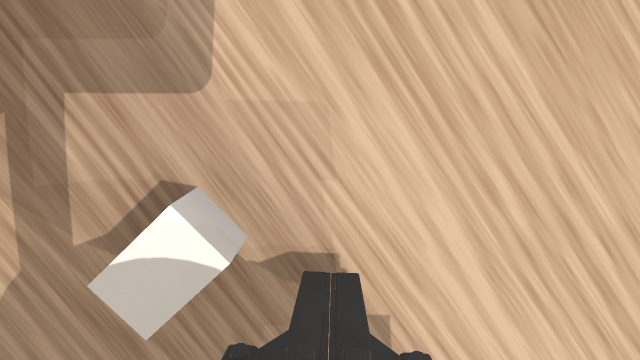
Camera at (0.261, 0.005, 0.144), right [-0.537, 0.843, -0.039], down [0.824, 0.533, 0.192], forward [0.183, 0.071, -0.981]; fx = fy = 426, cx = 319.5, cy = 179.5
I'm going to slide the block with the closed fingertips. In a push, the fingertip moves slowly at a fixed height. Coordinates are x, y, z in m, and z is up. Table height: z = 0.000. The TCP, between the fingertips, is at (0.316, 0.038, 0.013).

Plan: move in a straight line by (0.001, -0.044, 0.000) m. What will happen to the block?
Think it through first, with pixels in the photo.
The push goes from (330, 294) to (213, 226).
In the photo, it goes mostly left.
The center of mass is at (173, 259).
The push's line passes above the center of mass.
Pushing left, above the center of mass, turns it counterclockwise.
Answer: It slides, and turns counterclockwise by about 40° (seen from above).

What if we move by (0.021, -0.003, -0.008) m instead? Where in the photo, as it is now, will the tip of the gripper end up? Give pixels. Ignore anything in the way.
(290, 325)

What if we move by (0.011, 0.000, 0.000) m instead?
(313, 319)
